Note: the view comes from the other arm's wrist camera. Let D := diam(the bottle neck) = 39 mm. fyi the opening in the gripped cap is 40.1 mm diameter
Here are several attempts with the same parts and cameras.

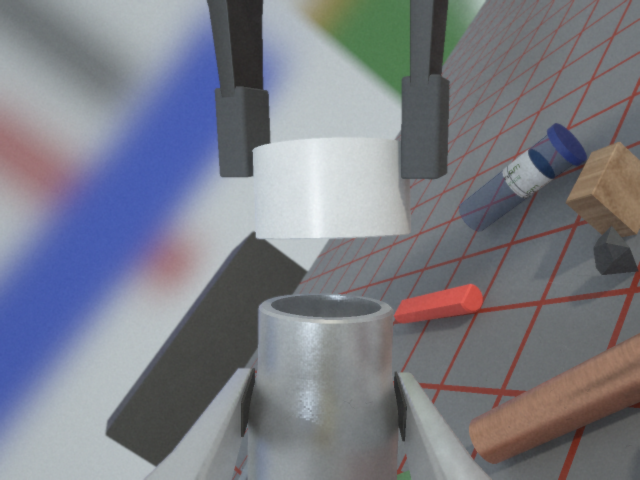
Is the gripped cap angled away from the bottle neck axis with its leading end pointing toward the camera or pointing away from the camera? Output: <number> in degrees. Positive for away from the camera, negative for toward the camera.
-2.2
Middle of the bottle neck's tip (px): (326, 305)

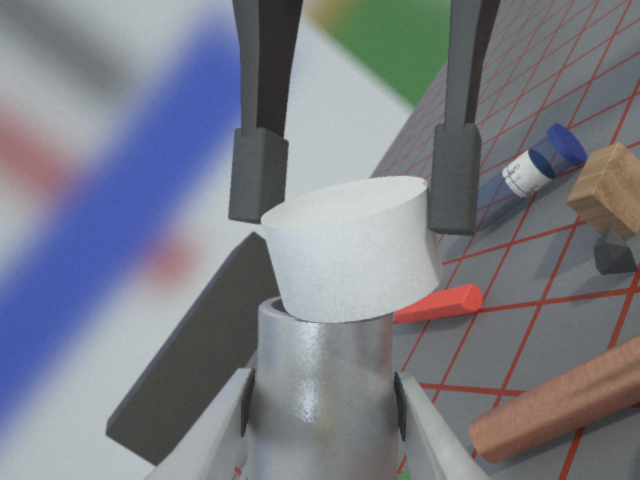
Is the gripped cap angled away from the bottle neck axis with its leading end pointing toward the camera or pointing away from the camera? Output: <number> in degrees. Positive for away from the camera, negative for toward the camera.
+12.5
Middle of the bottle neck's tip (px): (326, 305)

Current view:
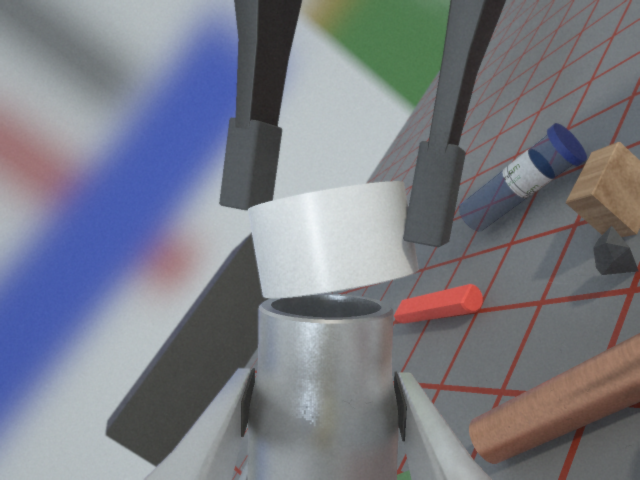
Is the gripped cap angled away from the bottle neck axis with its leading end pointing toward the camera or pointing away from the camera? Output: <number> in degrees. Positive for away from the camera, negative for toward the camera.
-4.3
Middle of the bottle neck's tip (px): (326, 305)

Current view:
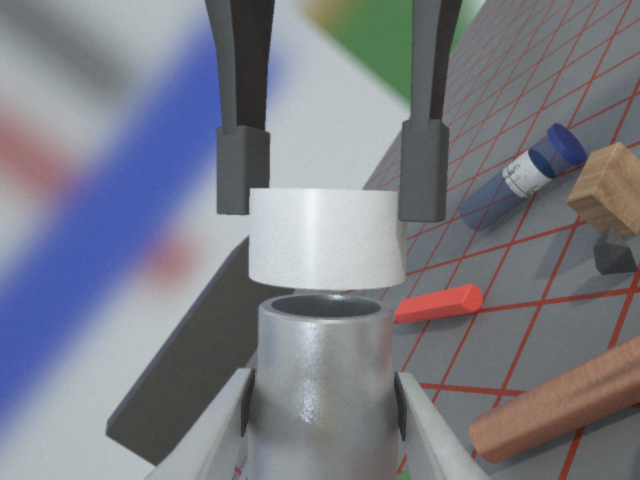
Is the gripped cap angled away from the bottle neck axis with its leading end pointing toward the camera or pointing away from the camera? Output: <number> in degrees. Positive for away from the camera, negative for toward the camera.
0.0
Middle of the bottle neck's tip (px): (326, 305)

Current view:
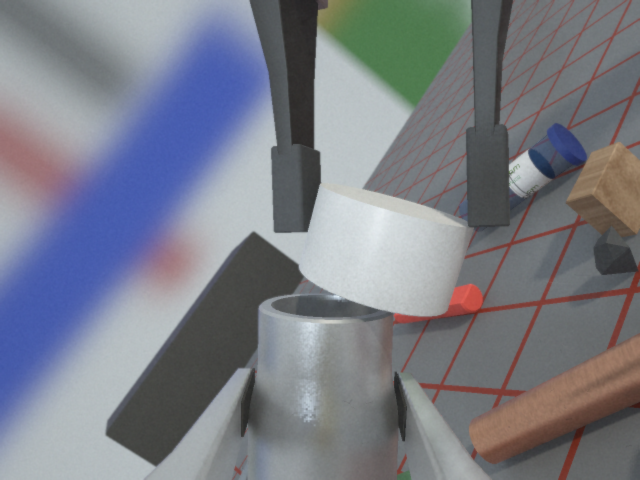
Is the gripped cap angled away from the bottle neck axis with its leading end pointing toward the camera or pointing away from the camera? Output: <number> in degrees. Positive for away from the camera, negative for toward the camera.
+5.9
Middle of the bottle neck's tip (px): (326, 305)

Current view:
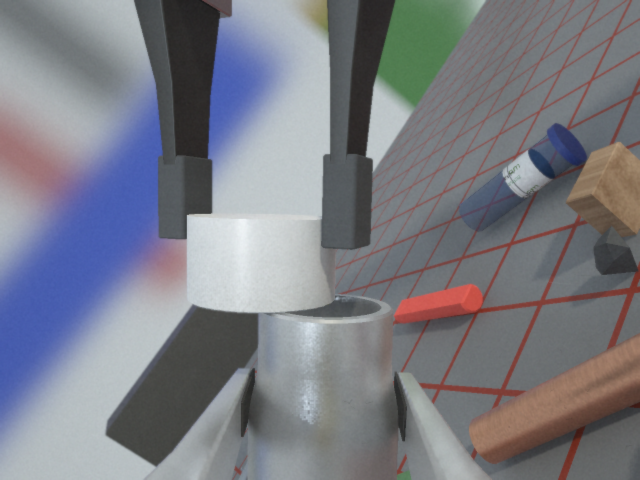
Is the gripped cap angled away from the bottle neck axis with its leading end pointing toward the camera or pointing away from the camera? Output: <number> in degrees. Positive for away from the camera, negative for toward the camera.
0.0
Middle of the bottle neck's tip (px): (326, 305)

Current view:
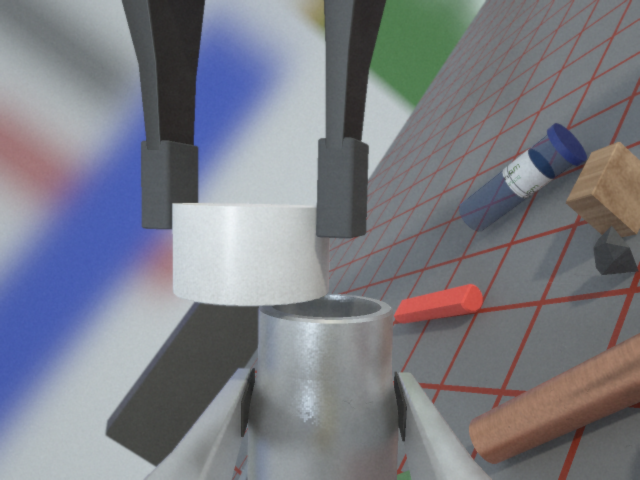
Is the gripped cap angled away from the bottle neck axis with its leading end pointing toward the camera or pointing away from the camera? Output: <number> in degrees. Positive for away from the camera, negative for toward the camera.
+0.1
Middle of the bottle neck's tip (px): (326, 305)

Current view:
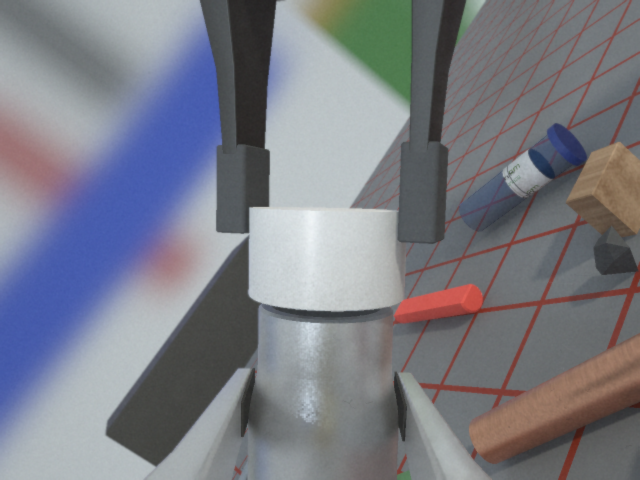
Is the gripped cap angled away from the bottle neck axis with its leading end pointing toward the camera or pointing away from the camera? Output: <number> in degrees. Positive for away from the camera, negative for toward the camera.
0.0
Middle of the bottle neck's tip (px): (326, 305)
